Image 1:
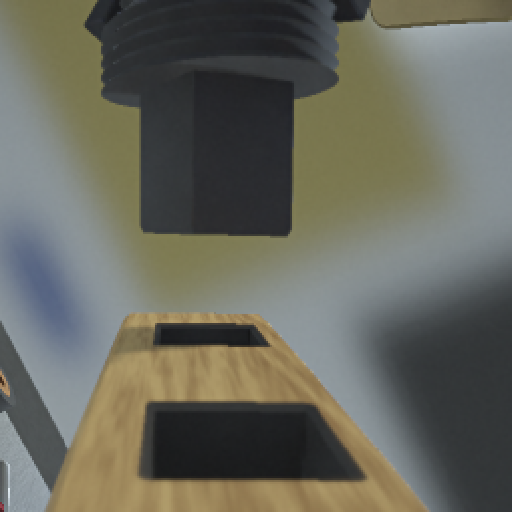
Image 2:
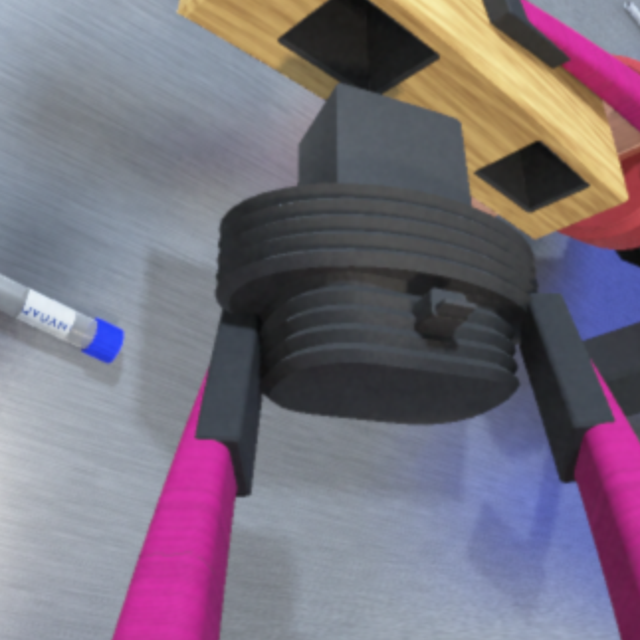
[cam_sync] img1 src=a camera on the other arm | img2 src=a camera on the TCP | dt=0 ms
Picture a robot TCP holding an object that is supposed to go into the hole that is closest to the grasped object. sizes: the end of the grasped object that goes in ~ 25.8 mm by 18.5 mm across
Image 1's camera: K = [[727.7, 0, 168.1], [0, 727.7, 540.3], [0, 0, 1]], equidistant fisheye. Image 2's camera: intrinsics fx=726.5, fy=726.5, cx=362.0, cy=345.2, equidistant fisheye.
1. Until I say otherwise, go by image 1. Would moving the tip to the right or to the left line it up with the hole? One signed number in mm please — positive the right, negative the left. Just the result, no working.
-0.4

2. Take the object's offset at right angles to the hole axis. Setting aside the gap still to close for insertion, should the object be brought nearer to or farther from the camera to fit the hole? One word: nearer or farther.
farther

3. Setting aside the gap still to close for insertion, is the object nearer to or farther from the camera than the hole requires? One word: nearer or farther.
nearer

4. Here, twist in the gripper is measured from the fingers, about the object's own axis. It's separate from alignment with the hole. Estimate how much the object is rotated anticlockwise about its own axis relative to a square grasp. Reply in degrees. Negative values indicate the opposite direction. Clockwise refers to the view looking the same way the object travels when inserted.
-26

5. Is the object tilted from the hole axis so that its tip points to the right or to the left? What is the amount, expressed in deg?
0°

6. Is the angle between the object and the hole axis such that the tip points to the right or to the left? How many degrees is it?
0°

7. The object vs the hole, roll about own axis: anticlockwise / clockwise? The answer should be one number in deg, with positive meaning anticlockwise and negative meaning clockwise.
21

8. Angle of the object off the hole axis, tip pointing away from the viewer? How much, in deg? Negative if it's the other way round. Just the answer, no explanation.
0

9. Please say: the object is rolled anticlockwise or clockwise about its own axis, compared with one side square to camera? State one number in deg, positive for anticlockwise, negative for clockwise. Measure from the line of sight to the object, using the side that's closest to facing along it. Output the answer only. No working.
25
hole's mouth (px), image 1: (208, 333)
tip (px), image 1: (211, 234)
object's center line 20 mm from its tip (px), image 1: (212, 127)
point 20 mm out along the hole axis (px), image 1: (209, 230)
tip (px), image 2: (378, 128)
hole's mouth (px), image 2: (360, 47)
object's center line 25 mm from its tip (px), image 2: (384, 239)
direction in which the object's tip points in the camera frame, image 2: [-0.03, -0.92, 0.38]
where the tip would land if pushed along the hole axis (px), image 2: (374, 57)
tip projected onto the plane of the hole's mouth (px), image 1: (210, 337)
